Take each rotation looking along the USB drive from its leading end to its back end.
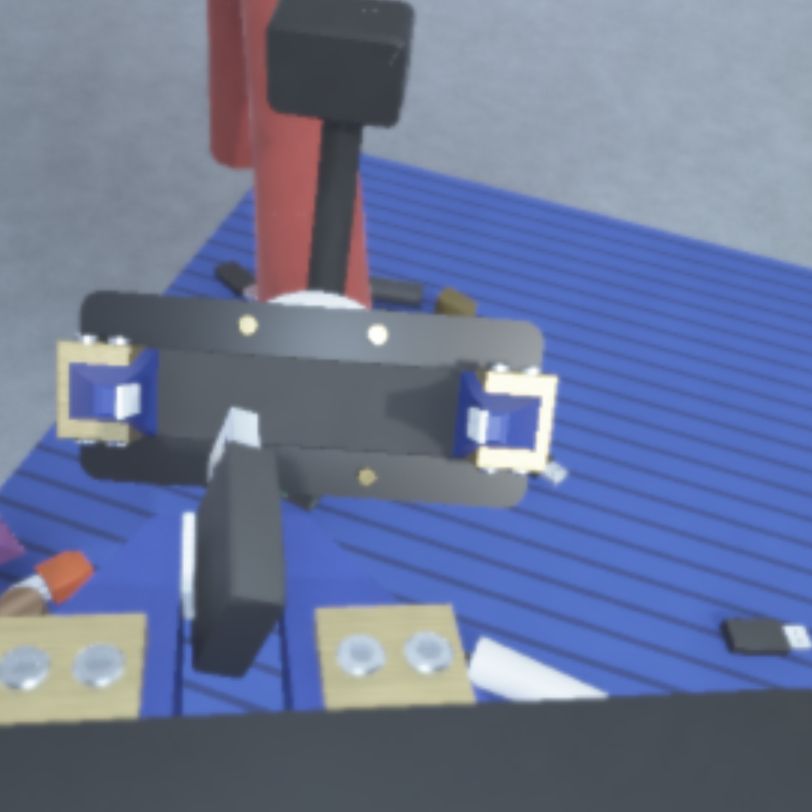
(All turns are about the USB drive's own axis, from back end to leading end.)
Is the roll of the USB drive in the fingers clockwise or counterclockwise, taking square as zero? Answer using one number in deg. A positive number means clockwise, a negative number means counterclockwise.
-20
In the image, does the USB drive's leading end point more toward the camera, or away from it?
away
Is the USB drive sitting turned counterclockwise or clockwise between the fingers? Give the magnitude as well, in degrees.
20° counterclockwise
